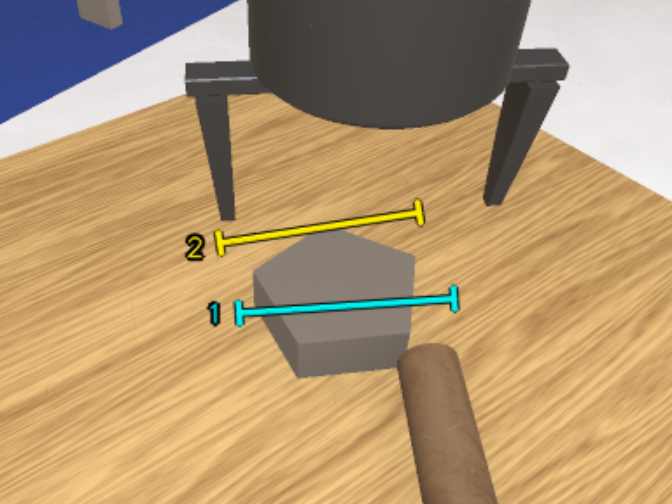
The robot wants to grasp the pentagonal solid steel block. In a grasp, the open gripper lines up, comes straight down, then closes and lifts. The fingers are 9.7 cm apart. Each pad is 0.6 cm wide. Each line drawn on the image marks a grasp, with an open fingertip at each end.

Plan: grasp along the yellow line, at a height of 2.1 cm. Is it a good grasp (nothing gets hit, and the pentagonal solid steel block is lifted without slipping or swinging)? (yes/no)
no
